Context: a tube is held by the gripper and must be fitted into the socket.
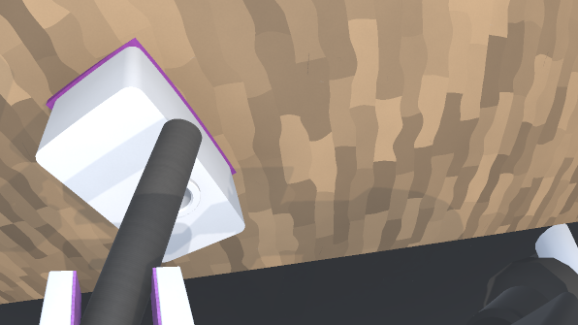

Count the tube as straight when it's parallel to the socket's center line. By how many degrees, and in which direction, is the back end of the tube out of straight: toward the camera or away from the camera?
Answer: 6°, away from the camera

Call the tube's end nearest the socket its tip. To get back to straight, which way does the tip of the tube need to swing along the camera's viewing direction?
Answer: Away from the camera

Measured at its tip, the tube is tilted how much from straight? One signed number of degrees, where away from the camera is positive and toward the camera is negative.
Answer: -6°

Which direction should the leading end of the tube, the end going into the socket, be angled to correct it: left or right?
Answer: left

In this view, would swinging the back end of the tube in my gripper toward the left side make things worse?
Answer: Yes

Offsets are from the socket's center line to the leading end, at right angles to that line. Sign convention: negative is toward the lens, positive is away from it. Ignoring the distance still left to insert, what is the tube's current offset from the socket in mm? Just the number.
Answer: -34.8

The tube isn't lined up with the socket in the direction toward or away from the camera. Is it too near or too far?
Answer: Too near

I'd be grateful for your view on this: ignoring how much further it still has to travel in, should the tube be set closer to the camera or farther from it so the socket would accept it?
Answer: farther

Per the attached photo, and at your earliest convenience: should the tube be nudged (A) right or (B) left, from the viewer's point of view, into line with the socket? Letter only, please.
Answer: B
